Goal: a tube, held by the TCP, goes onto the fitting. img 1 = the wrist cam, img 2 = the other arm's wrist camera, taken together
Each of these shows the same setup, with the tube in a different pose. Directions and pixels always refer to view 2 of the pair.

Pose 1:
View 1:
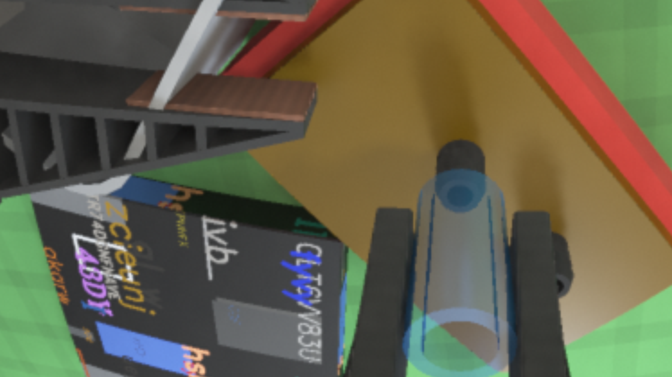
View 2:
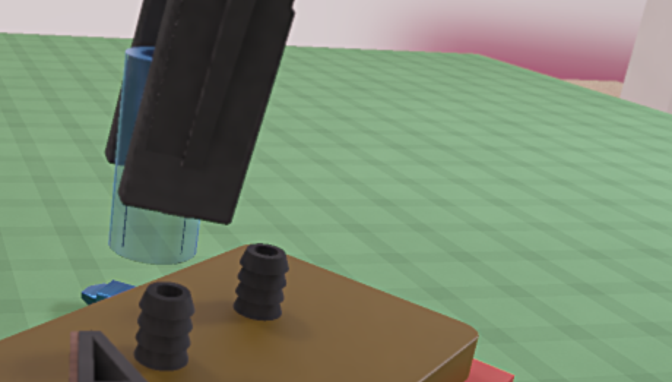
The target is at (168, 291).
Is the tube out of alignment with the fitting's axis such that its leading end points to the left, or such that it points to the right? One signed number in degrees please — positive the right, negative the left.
0

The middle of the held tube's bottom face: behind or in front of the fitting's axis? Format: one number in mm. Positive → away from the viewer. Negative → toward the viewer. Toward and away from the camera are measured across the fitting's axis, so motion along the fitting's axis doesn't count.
-1
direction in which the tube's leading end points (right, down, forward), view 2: [-0.08, 0.95, 0.31]

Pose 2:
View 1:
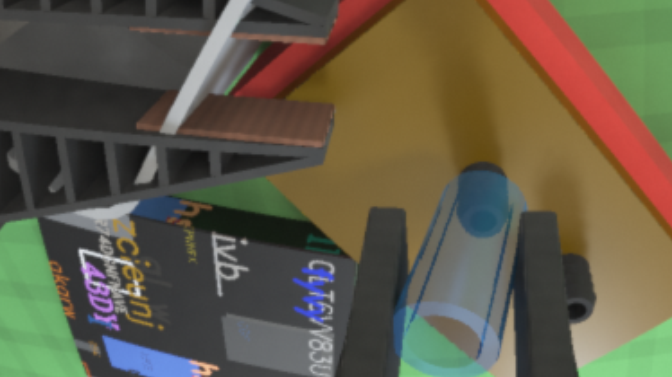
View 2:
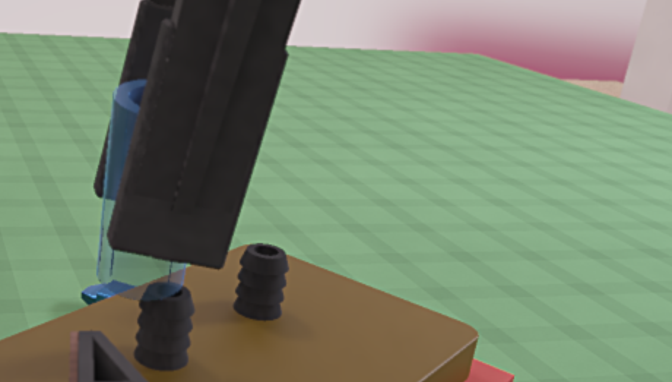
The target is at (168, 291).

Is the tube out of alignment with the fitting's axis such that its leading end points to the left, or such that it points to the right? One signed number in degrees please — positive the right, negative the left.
-1

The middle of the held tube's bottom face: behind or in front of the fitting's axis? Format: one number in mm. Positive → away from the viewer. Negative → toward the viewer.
-1
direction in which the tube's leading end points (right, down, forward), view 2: [-0.08, 0.87, 0.48]

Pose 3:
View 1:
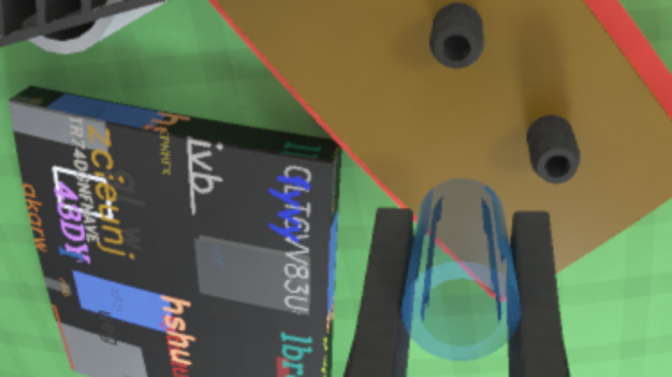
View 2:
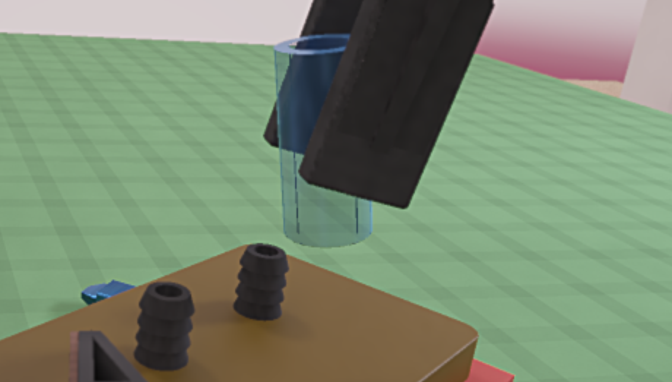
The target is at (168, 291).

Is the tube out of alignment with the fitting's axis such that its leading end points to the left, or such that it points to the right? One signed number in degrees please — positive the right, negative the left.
11

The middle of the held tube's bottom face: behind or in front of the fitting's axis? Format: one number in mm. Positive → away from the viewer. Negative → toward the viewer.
10
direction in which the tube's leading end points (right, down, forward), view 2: [0.12, 0.94, 0.33]

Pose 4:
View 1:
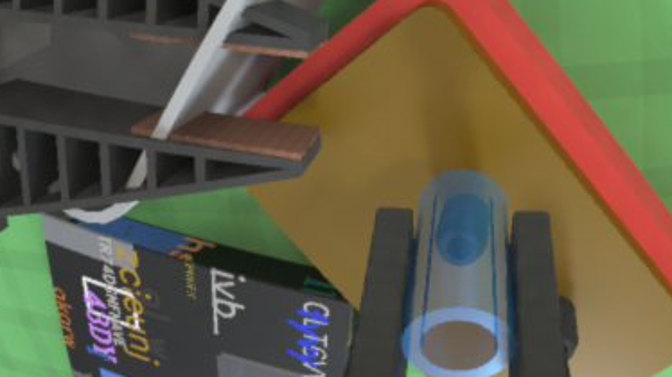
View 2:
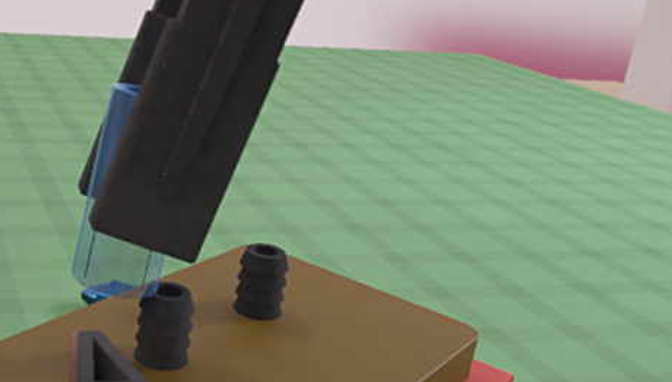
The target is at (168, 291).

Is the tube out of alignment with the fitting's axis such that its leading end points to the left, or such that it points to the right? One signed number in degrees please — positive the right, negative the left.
-7

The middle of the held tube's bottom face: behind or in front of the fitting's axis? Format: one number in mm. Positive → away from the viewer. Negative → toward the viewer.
-1
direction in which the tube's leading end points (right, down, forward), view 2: [-0.21, 0.95, 0.23]
